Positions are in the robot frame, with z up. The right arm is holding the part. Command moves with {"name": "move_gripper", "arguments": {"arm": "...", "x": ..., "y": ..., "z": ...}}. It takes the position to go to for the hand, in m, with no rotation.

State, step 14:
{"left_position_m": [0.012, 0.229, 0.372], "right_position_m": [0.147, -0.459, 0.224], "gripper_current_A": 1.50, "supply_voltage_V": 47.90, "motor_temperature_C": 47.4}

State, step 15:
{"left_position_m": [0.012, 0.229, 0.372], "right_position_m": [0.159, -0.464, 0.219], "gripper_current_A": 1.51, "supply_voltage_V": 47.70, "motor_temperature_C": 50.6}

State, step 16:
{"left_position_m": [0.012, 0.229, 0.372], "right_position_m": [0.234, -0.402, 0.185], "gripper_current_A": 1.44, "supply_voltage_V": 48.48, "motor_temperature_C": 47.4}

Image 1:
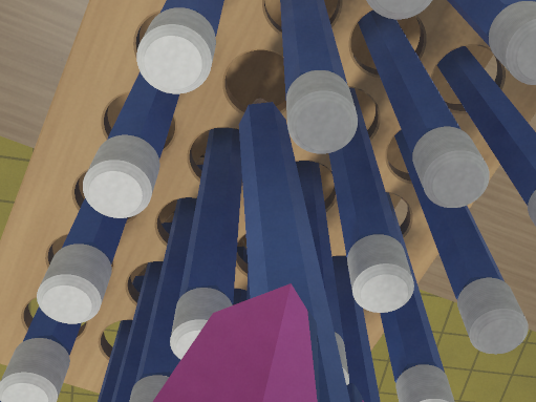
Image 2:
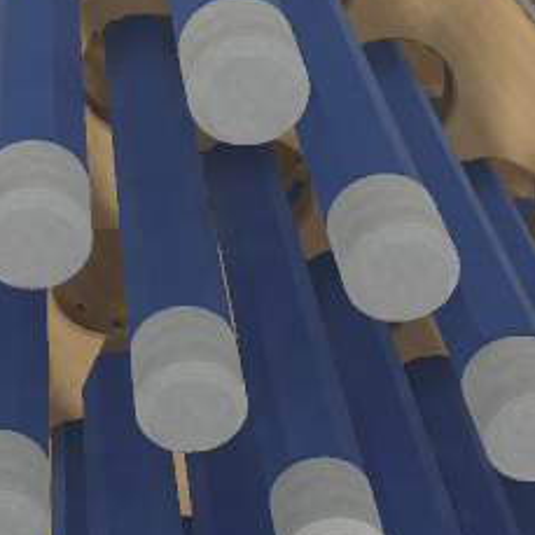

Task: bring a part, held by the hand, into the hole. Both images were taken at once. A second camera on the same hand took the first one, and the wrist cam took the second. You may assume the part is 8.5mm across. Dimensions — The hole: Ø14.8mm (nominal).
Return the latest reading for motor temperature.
47.4 C
